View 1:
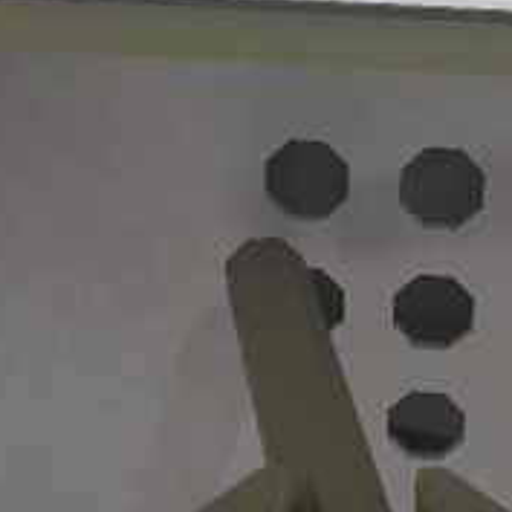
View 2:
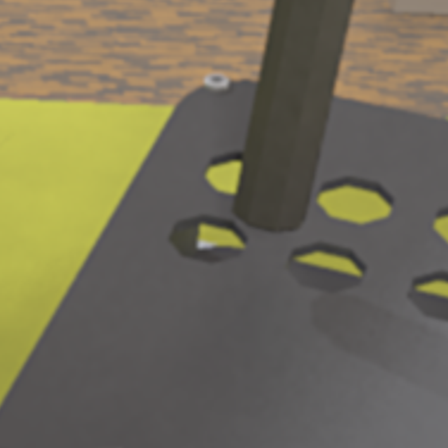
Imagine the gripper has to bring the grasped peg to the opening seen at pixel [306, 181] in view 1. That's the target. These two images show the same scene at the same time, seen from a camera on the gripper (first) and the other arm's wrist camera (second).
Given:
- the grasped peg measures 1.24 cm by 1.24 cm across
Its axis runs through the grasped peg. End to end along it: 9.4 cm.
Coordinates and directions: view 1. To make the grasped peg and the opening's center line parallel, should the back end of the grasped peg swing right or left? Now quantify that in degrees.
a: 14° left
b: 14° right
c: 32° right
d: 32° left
a
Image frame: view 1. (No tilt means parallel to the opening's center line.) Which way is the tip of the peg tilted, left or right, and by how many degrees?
Left, 14 degrees
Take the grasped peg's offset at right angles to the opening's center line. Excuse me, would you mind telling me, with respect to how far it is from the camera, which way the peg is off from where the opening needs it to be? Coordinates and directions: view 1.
Too far from the camera
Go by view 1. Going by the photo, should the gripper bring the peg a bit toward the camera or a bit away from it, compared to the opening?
A bit toward the camera, 13 mm.
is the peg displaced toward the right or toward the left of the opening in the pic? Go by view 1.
toward the left
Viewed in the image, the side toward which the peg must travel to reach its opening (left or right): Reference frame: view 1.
Right
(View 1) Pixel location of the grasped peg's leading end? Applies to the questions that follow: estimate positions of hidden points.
(264,272)
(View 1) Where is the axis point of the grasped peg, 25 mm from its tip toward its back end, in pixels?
(284,342)
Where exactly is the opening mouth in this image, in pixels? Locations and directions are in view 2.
(207,238)
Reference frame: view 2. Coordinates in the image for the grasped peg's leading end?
(268,218)
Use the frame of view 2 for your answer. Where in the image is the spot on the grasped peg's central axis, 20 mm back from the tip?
(290,111)
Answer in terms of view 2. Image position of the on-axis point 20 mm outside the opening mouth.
(218,149)
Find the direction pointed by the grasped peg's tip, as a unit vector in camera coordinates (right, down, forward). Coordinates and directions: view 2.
[-0.10, 0.86, 0.50]
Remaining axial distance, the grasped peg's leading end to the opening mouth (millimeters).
12 mm
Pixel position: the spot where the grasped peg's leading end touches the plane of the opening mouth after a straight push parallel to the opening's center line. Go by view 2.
(260,270)
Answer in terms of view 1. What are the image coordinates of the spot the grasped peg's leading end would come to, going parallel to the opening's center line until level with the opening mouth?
(273,244)
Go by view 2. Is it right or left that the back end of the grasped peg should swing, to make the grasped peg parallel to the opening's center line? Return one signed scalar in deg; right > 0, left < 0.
-4
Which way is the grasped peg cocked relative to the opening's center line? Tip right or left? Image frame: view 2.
left
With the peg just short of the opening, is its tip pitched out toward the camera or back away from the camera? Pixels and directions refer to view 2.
Out toward the camera
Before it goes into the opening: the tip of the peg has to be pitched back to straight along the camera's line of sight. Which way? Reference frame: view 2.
Away from the lens
